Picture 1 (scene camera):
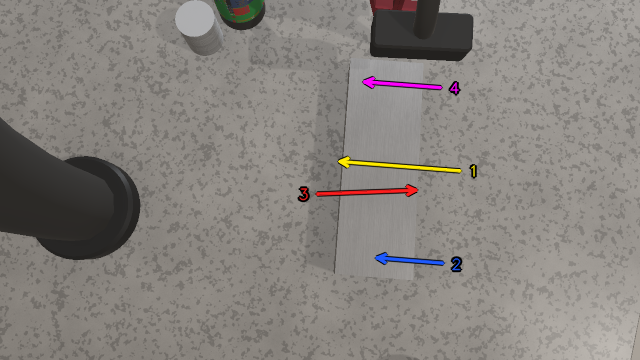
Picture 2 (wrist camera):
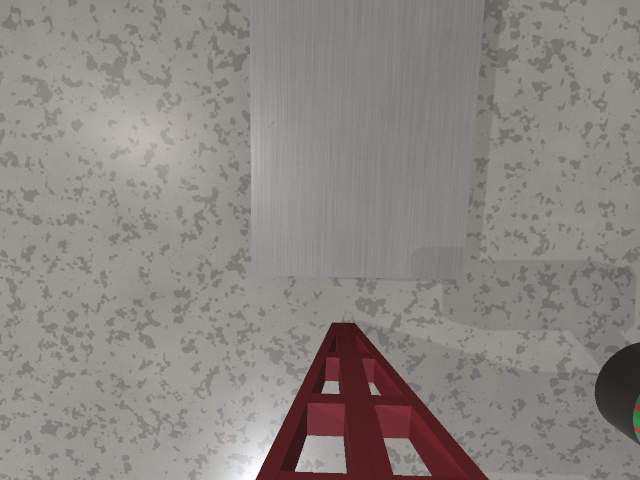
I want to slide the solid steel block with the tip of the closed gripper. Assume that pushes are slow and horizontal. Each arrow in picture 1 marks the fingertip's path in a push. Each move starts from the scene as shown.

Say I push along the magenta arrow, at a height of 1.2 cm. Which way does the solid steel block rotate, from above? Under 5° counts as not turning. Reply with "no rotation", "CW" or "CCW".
CCW

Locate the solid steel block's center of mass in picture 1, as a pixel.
[378, 168]

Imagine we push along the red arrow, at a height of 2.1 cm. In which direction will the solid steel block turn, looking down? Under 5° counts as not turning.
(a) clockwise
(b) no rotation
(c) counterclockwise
c

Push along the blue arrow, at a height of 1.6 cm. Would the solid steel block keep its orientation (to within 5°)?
No
